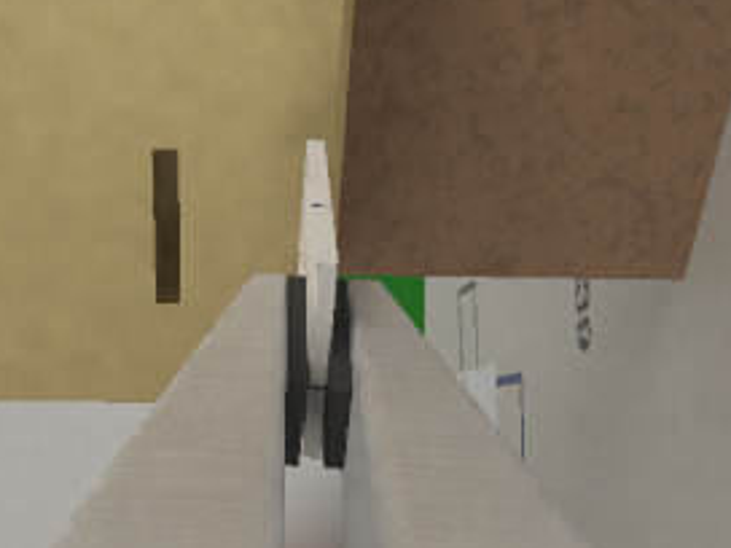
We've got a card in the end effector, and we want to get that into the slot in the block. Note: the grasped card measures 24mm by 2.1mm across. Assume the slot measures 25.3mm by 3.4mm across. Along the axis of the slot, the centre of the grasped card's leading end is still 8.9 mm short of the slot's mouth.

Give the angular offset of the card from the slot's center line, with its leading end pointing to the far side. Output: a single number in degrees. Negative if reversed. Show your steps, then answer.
If it were straight, the card would be seen about 35° from end-on
It's seen about 26° from end-on
Its tail end leans 35 - 26 = 9° to the near side, so its leading end points to the far side
Final answer: +9
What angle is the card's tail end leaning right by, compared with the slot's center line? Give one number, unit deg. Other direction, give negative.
-1
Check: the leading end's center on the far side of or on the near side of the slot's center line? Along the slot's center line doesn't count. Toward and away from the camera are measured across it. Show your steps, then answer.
Leading end at (309, 227), slot at (166, 229)
Gap along the axis ≈ 8.9 mm
Pushed straight in, it lands at (306, 189)
Its miss has a component of 41.2 px to the near side
Scale that way ≈ 6.22 px/mm
Offset = 41.2 / 6.22 = 6.6 mm
Final answer: near side
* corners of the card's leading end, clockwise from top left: (307, 139), (324, 140), (311, 310), (295, 309)
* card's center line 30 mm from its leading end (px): (318, 354)
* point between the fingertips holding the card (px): (313, 313)
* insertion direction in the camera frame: [-0.01, -0.55, 0.84]
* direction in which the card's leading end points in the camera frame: [0.00, -0.42, 0.91]
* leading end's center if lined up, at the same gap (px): (163, 268)
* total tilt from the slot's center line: 8 degrees
